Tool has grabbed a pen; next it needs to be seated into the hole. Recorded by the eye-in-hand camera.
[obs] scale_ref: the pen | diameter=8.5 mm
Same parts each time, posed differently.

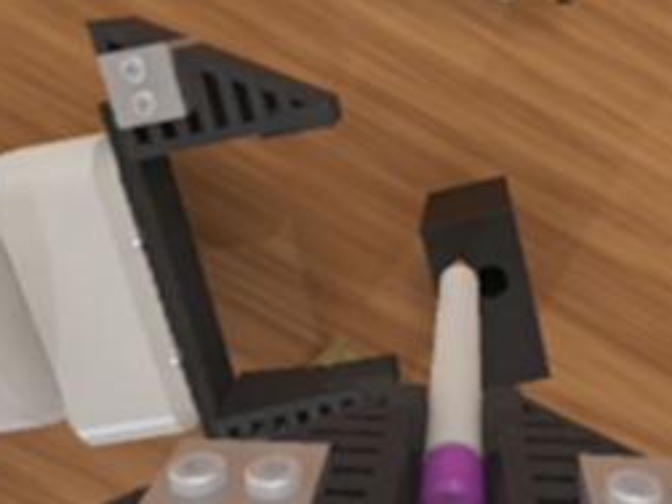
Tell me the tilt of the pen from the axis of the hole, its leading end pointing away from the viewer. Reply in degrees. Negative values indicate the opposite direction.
0.0
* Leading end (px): (459, 260)
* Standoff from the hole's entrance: 0.2 mm

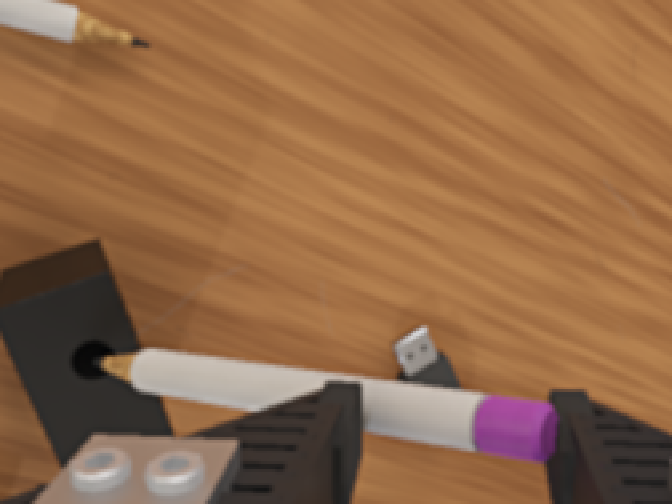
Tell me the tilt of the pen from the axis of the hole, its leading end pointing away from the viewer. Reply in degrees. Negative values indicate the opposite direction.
5.1
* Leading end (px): (95, 361)
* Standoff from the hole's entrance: 6.1 mm
